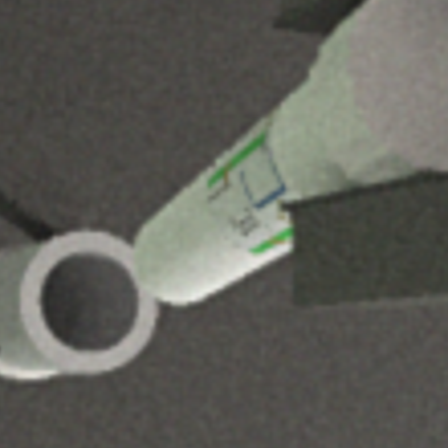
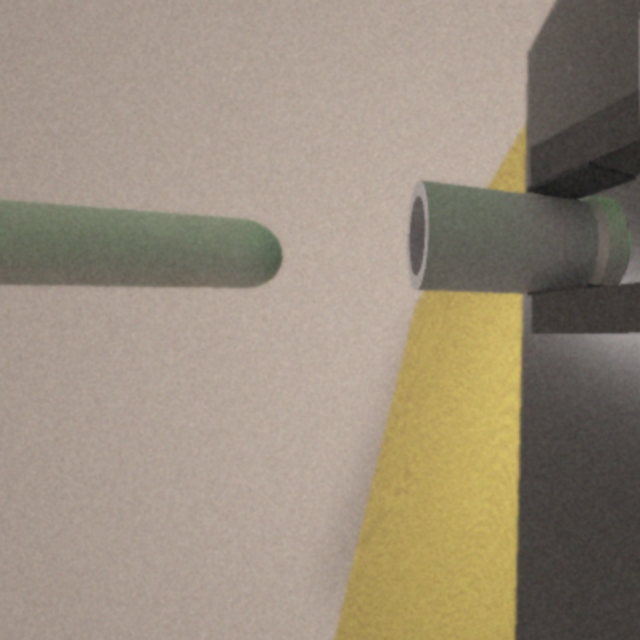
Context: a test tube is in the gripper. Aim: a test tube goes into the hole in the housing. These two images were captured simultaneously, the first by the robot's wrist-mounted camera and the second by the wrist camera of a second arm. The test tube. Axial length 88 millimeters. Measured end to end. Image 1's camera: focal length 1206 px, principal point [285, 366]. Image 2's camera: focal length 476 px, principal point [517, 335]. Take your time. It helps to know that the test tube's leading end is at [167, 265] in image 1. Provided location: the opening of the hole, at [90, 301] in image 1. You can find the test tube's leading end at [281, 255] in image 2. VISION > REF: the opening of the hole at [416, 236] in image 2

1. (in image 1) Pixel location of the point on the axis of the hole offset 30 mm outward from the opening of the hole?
[148, 292]

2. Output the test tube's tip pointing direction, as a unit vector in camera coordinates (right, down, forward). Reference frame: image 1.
[-0.35, 0.10, 0.93]

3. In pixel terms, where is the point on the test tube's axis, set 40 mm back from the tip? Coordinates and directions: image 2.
[3, 242]

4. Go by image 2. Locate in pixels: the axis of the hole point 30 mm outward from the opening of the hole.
[265, 224]

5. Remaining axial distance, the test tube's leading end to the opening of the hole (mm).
27 mm

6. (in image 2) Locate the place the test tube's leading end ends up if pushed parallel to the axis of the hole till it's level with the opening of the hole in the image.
[416, 263]

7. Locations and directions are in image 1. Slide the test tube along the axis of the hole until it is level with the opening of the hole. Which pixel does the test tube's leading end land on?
[113, 276]

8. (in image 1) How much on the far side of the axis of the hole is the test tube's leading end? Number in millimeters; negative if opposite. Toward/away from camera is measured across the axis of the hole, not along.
+5

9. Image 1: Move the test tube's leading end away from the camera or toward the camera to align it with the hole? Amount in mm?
Toward, 5 mm

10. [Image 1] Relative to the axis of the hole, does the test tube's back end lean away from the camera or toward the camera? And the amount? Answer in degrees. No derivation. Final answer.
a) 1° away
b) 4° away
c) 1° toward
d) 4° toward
d

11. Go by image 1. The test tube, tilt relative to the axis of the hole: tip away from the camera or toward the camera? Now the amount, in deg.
Away, 4°

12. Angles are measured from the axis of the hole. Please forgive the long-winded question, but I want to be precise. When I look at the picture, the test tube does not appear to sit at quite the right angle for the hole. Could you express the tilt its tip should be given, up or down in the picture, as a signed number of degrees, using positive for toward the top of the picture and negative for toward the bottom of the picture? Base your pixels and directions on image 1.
+7°
